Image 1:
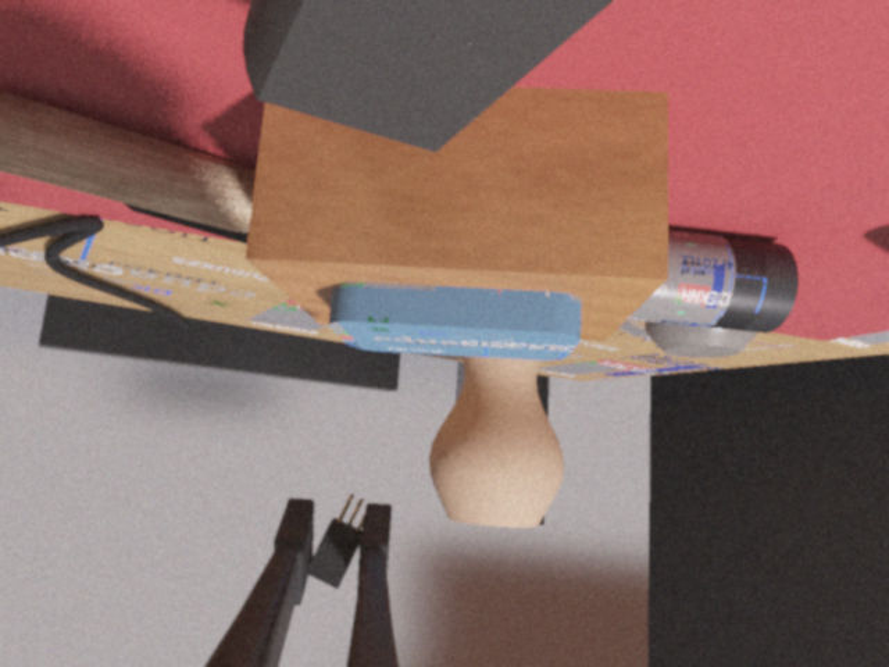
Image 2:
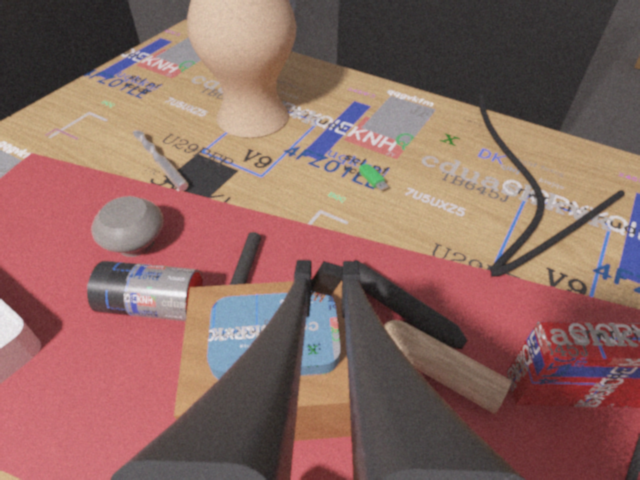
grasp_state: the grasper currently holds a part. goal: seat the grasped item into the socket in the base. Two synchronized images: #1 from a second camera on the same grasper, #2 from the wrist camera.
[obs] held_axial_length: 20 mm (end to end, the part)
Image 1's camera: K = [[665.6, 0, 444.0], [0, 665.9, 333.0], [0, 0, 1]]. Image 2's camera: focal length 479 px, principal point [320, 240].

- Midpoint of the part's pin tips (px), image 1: [361, 499]
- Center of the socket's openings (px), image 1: [377, 330]
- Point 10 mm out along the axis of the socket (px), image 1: [373, 369]
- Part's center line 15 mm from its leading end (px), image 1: [333, 557]
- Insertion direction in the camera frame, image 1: [0.07, -0.98, 0.19]
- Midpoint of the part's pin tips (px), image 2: [314, 297]
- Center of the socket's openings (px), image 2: [314, 346]
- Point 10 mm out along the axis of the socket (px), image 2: [314, 336]
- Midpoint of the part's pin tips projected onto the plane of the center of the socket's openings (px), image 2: [314, 347]
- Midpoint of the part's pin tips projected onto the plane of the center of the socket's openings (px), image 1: [376, 330]

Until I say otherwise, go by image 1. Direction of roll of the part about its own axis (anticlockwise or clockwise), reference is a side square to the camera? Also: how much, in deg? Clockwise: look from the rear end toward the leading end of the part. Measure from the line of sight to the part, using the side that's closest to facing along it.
Anticlockwise, 2°

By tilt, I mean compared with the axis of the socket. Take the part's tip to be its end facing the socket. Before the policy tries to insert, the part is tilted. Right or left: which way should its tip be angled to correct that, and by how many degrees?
Left, 22 degrees

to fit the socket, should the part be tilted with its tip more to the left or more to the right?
left

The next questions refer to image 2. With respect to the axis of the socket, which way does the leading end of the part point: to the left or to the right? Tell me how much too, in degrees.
Left, 22°

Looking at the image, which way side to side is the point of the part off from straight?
Left
